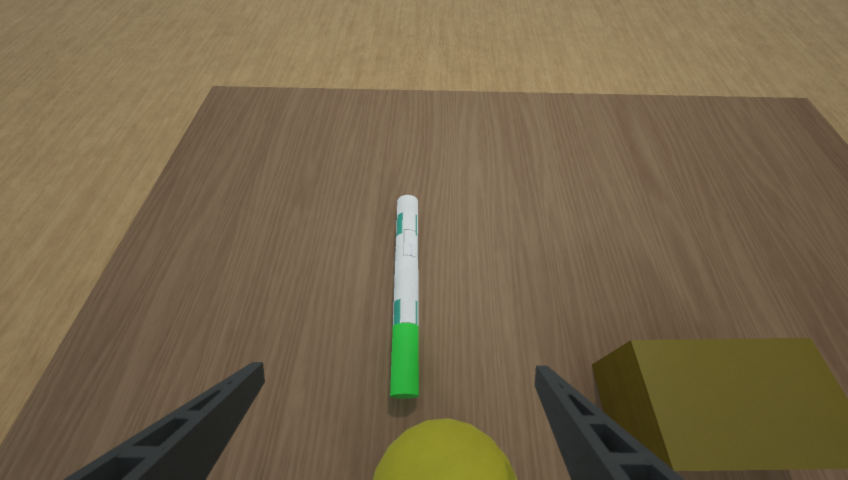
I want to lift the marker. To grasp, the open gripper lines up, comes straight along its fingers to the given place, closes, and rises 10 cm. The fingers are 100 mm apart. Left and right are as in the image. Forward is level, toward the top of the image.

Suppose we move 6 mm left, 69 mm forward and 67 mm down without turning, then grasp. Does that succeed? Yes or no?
No
